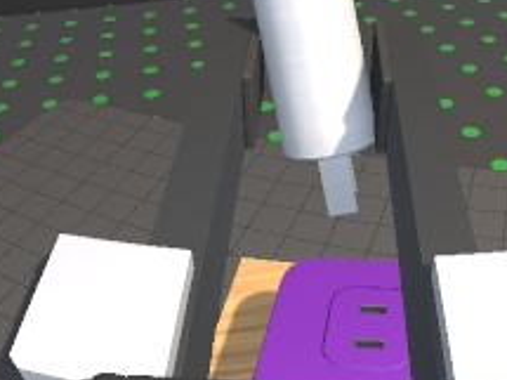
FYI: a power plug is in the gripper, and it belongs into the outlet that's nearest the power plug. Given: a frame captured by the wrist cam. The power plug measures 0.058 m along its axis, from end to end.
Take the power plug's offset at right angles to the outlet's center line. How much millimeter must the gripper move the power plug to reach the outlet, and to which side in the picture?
6.1 mm to the right

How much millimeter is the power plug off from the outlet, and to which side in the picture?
6.1 mm to the left

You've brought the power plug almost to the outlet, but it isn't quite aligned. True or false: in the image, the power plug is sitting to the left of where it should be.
True

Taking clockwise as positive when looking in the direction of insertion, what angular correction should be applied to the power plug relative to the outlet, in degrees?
8°

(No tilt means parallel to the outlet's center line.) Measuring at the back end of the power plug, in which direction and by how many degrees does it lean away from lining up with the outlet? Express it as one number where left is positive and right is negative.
+9°

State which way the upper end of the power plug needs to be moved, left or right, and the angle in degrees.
Right, 9 degrees

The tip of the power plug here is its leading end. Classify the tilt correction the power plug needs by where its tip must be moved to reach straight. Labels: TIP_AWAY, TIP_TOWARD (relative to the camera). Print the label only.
TIP_AWAY

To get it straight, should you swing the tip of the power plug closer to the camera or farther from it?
farther

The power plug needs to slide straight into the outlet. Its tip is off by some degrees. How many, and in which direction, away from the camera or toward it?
19 degrees, toward the camera.
